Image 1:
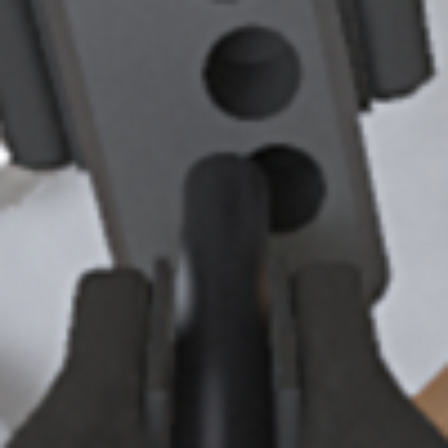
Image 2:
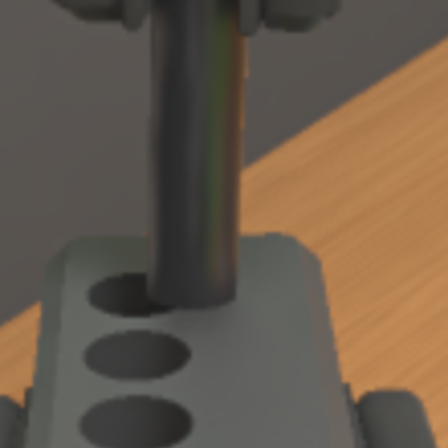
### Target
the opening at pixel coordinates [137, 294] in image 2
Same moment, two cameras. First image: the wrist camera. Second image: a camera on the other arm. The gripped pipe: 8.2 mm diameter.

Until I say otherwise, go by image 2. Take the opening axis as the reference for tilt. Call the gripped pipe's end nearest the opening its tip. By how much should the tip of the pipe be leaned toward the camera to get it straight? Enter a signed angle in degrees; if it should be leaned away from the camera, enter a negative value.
-7°
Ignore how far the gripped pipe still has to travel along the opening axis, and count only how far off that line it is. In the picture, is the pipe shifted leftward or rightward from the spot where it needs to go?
It's shifted rightward.
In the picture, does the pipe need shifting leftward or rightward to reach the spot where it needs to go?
It needs shifting leftward.
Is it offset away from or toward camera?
Toward
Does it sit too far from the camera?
No.
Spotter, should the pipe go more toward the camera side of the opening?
No
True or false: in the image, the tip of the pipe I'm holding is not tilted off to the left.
False
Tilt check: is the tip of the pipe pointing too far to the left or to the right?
left
